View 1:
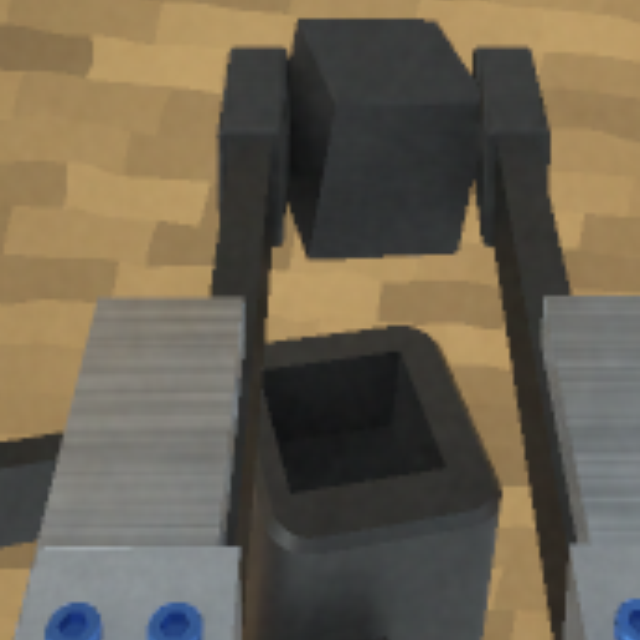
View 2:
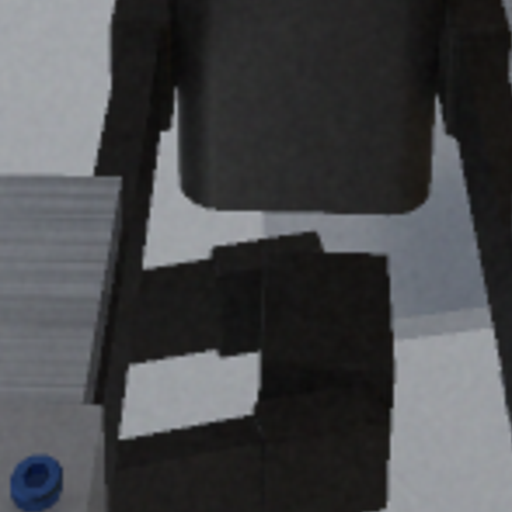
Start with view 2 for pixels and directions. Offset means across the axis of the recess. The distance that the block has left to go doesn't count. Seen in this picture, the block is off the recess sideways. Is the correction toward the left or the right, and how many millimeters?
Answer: Toward the left, 3.5 mm
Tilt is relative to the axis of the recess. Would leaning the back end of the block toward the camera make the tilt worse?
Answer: No
